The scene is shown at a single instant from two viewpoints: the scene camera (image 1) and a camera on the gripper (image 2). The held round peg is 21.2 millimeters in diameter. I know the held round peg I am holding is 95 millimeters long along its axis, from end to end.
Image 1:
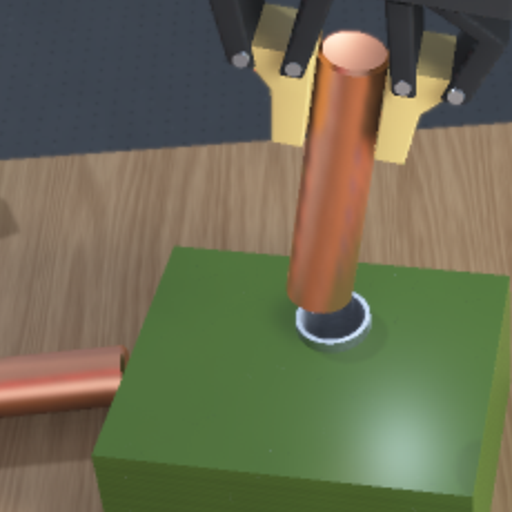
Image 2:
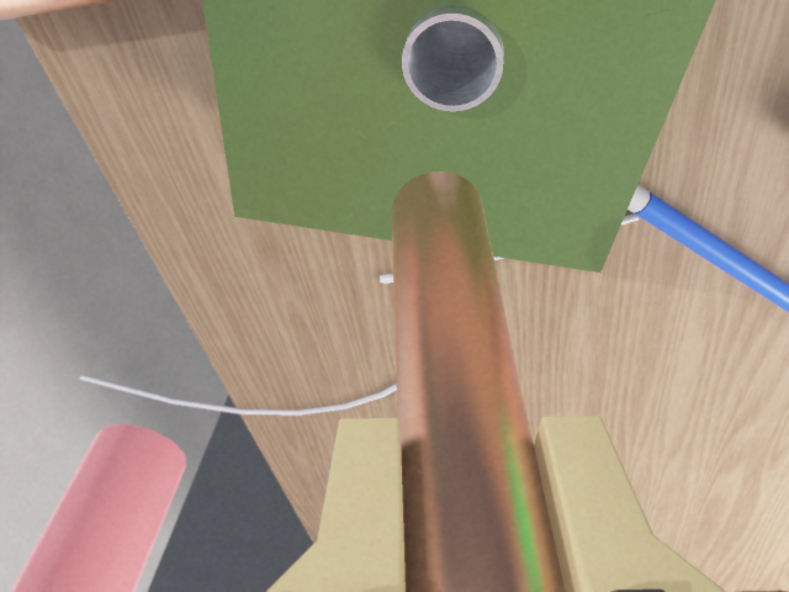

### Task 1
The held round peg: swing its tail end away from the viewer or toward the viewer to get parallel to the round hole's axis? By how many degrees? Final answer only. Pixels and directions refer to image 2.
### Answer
3.8° away

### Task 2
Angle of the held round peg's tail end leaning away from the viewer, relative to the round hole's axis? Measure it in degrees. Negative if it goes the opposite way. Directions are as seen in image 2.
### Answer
-3.8

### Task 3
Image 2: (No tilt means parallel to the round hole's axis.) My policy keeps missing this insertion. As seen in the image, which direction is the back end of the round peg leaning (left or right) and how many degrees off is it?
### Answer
Right, 9.6 degrees

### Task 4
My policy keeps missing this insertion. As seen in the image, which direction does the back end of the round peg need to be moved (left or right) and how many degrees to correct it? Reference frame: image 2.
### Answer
Left, 9.6 degrees

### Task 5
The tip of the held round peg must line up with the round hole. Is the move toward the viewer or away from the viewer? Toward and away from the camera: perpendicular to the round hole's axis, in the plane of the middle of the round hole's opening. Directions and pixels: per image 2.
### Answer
Toward

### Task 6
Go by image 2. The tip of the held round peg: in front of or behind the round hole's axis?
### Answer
Behind

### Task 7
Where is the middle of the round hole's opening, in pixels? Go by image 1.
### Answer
x=332, y=315

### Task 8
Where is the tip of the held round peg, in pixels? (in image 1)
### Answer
x=319, y=292

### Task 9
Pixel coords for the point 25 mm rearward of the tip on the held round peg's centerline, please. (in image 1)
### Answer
x=327, y=232

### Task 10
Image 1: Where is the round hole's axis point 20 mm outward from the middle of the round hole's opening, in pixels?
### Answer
x=328, y=272

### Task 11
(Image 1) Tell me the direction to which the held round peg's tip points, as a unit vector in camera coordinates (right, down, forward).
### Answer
[-0.14, 0.83, 0.53]

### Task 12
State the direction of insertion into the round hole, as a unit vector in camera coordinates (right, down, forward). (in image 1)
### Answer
[0.04, 0.82, 0.57]

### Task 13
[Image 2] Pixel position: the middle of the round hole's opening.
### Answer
x=451, y=65

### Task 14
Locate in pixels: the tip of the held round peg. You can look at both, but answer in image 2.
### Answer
x=436, y=207

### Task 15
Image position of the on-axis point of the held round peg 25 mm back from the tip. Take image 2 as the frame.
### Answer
x=444, y=278

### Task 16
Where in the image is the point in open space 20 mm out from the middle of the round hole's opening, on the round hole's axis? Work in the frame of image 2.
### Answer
x=443, y=105

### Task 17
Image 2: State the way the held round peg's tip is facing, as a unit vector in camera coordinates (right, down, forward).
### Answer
[-0.02, -0.68, 0.73]

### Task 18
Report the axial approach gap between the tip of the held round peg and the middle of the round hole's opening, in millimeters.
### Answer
31

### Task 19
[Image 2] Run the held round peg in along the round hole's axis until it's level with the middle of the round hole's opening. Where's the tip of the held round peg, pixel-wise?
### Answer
x=448, y=136

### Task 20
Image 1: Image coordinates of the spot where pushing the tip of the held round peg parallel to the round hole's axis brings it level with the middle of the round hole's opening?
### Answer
x=325, y=360
